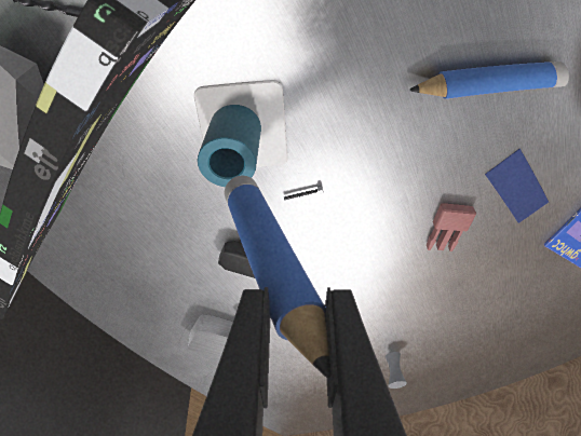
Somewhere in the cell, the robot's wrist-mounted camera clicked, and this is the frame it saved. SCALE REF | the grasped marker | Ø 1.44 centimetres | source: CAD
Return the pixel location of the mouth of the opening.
(226, 164)
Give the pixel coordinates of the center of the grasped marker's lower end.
(240, 190)
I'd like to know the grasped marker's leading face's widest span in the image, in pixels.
29 px
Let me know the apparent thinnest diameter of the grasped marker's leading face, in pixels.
25 px
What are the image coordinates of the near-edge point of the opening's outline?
(229, 149)
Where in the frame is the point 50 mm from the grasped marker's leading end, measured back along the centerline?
(273, 260)
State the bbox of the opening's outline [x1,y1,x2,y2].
[209, 149, 244, 178]
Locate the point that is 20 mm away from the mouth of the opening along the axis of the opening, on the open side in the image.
(220, 190)
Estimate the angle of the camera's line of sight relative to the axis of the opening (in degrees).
35°
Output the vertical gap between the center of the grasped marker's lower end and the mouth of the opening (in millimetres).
19 mm
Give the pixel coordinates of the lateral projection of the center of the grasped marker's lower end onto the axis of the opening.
(220, 189)
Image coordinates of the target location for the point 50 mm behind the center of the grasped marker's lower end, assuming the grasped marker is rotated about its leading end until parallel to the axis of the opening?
(225, 285)
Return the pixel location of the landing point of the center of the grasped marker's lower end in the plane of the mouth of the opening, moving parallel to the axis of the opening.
(244, 164)
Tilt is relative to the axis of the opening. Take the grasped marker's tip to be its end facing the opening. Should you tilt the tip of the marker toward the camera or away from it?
toward
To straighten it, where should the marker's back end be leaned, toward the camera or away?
It should be leaned away from the camera.
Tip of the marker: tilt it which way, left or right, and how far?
15° to the right
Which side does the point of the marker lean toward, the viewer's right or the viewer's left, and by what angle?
The viewer's left, 15°
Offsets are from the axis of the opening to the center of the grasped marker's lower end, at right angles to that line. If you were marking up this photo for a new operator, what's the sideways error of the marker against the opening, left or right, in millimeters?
Right, 8 mm
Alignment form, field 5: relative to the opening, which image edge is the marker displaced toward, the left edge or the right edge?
Right edge
